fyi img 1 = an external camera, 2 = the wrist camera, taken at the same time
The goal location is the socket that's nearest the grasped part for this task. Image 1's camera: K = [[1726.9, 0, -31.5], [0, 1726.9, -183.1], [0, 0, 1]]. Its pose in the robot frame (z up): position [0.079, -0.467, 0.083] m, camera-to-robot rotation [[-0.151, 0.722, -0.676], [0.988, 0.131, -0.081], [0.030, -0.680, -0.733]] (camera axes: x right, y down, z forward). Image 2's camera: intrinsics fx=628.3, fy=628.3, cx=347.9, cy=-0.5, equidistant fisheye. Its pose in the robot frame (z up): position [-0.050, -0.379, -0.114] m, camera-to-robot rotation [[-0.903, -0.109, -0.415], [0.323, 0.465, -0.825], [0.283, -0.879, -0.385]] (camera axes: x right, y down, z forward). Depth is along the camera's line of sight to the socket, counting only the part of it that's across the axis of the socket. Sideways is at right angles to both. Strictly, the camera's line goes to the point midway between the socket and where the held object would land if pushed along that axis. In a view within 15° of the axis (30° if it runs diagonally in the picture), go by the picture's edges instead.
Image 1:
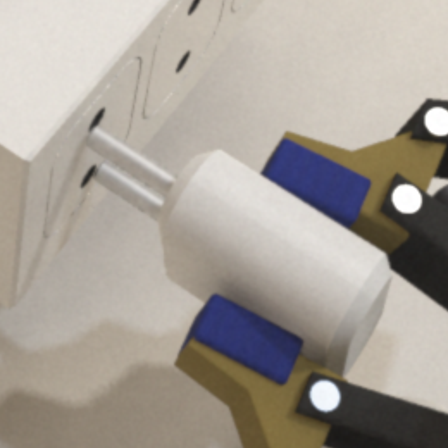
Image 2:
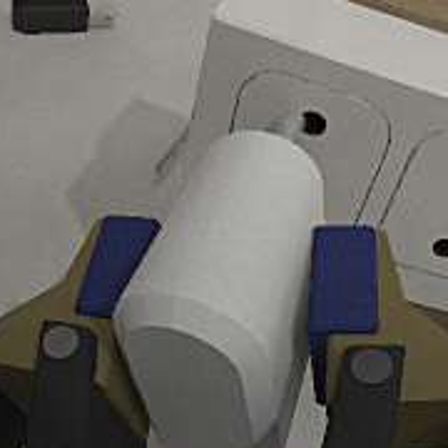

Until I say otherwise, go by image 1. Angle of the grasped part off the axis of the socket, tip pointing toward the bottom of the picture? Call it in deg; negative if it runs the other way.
0

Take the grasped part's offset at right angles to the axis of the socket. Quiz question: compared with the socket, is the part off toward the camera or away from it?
Toward it

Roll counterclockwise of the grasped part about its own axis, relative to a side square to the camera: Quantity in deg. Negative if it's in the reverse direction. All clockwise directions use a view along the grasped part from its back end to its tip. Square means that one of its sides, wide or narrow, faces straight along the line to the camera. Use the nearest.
-14

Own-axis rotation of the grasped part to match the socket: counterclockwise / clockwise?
Clockwise
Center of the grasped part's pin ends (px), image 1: (95, 152)
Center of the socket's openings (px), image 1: (92, 148)
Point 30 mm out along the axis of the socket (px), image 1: (233, 240)
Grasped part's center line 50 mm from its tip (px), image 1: (337, 310)
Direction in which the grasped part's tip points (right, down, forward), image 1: [-0.80, -0.46, 0.39]
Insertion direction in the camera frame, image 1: [-0.80, -0.46, 0.39]
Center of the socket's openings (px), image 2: (299, 163)
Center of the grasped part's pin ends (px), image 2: (295, 162)
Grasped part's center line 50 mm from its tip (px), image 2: (210, 382)
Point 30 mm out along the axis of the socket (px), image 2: (257, 276)
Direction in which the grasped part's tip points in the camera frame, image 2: [0.15, -0.36, 0.92]
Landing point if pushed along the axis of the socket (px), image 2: (296, 158)
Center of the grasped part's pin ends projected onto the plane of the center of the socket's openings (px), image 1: (90, 149)
